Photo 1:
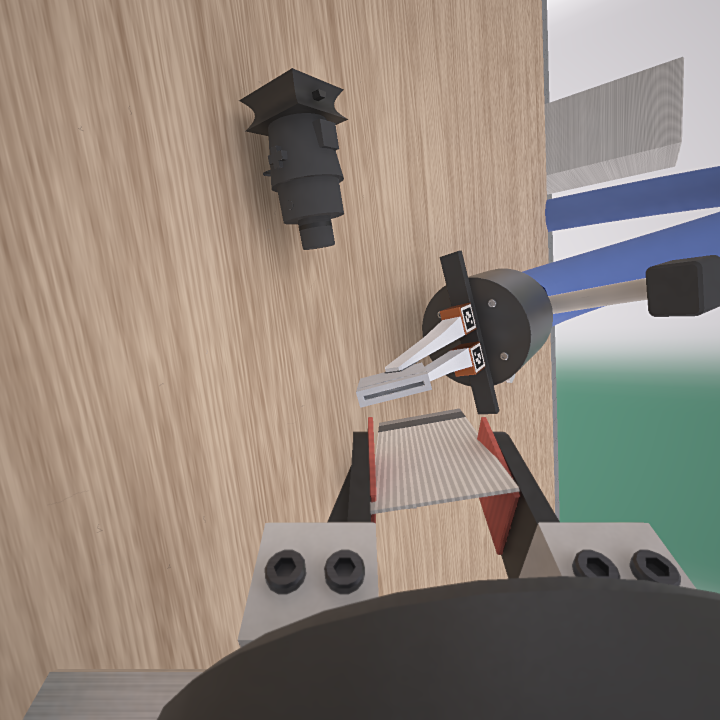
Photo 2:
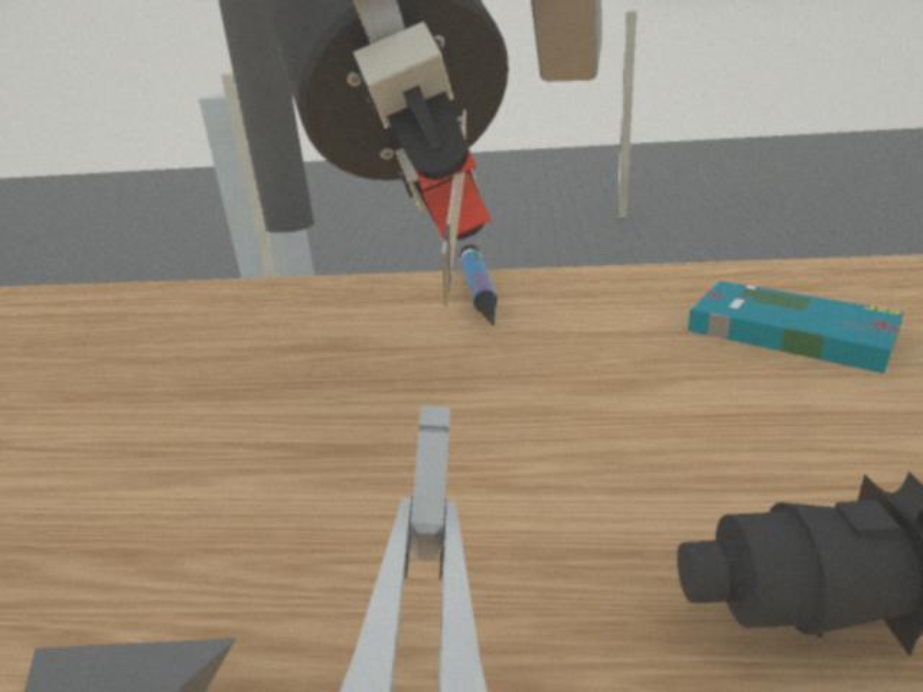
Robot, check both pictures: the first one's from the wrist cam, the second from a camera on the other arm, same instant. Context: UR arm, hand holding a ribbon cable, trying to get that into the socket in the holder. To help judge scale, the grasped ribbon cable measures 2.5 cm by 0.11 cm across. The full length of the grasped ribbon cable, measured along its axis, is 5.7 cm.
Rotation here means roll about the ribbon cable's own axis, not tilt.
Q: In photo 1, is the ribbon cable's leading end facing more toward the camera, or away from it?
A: away
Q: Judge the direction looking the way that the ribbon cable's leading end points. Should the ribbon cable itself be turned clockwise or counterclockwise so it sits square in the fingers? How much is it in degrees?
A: clockwise, 12°
